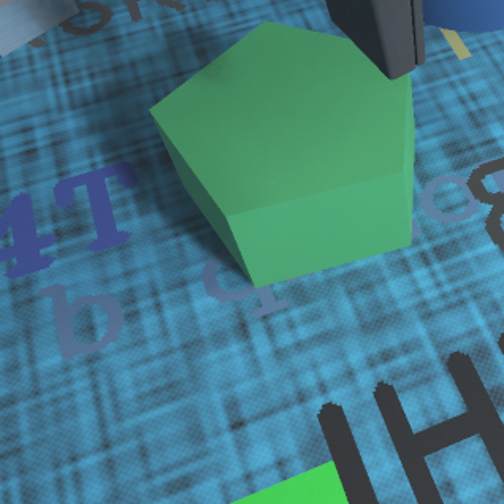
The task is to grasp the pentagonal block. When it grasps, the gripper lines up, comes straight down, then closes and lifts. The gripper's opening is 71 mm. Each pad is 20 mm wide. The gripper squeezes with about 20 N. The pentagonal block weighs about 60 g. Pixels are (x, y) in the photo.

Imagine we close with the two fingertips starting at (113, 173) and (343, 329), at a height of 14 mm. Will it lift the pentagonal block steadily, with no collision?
No
